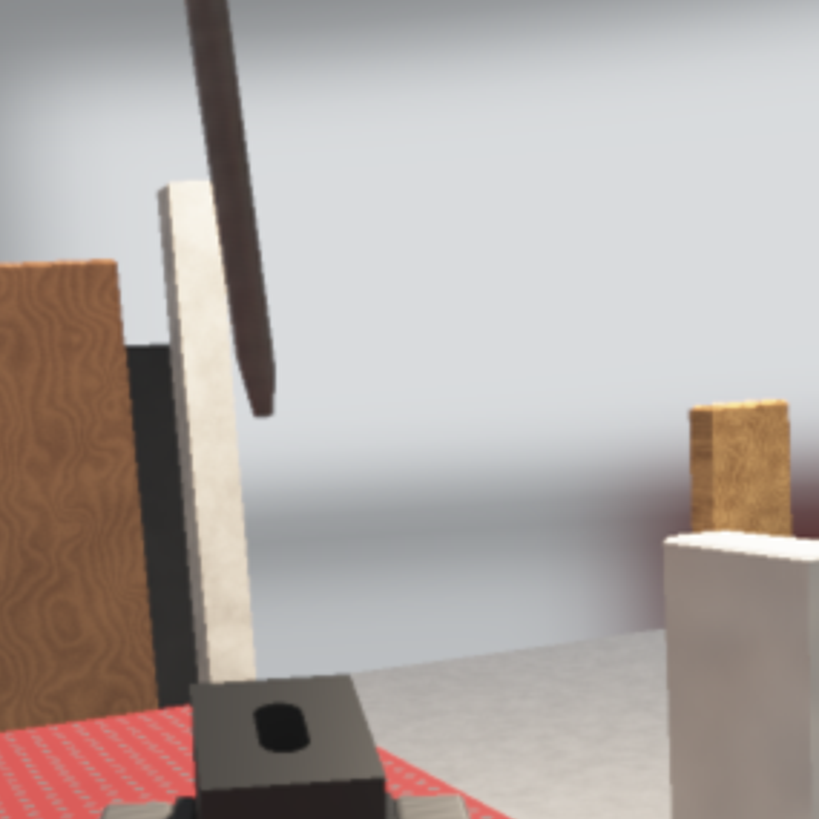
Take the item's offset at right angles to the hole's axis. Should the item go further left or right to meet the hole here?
right
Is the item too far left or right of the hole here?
left
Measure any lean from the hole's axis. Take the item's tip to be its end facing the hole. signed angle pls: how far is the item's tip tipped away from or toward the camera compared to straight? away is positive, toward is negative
+5°
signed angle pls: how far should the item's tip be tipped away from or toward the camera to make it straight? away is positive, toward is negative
-5°
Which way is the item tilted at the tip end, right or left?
Right
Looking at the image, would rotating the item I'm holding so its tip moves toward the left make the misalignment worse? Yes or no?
No
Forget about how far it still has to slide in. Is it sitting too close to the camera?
No
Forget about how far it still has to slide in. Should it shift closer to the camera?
Yes
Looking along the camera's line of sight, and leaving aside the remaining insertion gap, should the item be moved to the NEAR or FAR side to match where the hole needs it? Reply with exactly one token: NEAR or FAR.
NEAR
